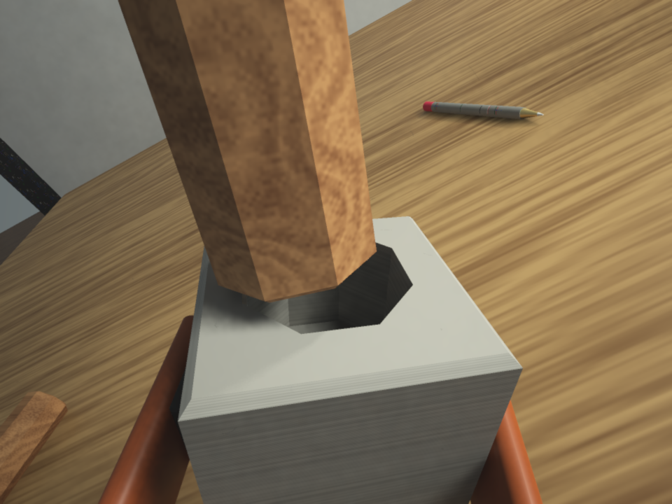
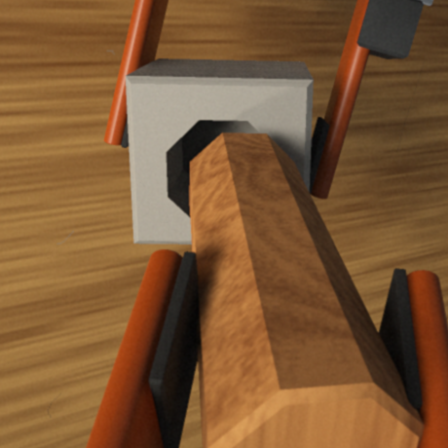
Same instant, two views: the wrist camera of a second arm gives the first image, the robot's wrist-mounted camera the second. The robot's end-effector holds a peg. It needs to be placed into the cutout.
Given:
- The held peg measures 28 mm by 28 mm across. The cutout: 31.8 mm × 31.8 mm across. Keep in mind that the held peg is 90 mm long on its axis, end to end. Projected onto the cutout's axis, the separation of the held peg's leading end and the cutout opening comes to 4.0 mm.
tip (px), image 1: (297,258)
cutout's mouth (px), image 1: (324,272)
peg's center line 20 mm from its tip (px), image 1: (273,154)
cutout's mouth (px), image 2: (223,175)
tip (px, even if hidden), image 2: (241,179)
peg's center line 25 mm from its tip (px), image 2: (253,225)
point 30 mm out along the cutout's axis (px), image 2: (212,215)
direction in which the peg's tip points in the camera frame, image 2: [-0.18, -0.38, 0.91]
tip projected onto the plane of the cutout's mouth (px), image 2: (242,175)
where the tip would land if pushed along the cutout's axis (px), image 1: (298,276)

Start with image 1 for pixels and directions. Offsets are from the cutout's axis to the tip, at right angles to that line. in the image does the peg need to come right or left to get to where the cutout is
right

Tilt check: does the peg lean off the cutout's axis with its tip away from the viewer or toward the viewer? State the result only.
toward

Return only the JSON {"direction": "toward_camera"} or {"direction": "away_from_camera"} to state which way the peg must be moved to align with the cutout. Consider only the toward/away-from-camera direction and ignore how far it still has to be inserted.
{"direction": "away_from_camera"}
